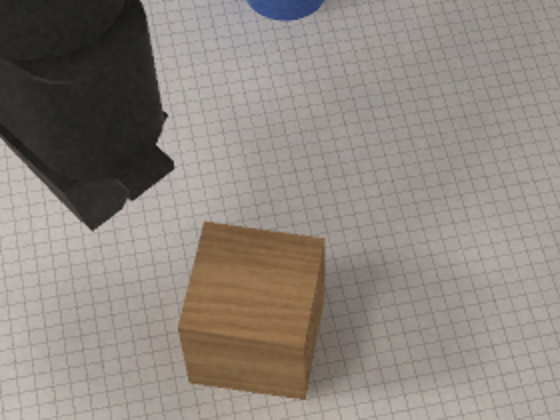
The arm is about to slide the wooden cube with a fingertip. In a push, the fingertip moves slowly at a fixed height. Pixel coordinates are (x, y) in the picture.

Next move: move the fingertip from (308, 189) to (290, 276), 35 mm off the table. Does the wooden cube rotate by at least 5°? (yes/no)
yes
